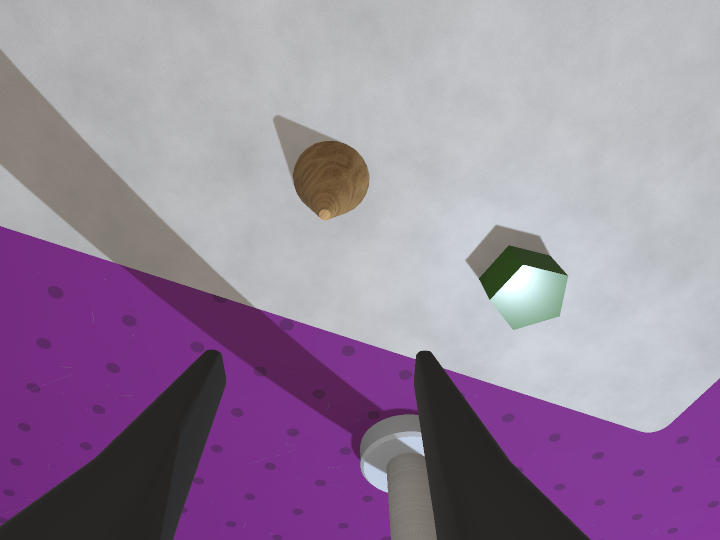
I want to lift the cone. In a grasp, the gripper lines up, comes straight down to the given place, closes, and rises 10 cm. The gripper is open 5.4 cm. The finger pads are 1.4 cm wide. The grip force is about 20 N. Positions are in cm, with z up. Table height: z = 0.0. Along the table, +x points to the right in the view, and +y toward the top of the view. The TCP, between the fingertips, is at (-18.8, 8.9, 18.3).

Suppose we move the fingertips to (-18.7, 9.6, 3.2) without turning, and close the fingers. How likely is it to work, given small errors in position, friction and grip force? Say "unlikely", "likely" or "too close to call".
too close to call
